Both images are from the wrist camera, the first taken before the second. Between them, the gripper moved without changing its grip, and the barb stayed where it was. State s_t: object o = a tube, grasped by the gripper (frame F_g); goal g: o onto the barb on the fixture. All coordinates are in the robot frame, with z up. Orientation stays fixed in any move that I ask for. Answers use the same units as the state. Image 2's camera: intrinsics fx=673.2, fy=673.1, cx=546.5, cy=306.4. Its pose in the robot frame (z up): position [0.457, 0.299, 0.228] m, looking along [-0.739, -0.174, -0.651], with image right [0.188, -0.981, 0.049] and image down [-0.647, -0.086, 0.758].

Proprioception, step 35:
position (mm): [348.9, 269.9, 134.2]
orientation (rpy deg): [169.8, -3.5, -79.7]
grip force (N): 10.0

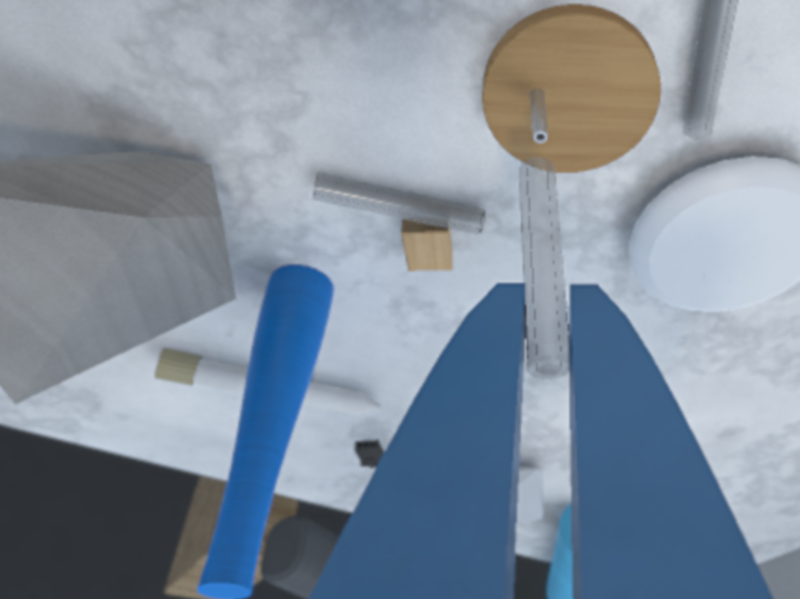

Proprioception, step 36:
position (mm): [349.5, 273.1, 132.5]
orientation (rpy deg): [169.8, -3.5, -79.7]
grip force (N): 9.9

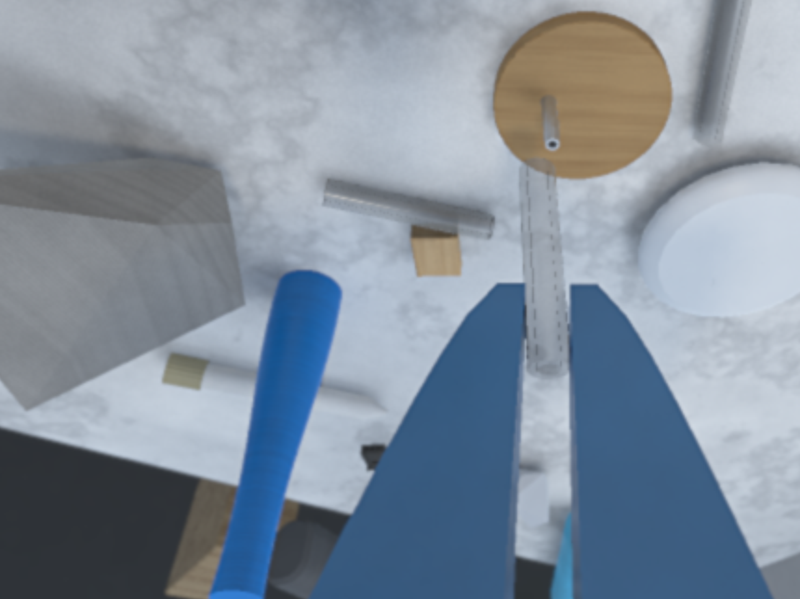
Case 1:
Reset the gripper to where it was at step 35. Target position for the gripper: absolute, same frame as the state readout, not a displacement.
[348.9, 269.9, 134.2]

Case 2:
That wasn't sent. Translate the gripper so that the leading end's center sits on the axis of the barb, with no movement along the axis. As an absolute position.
[346.6, 267.8, 132.5]
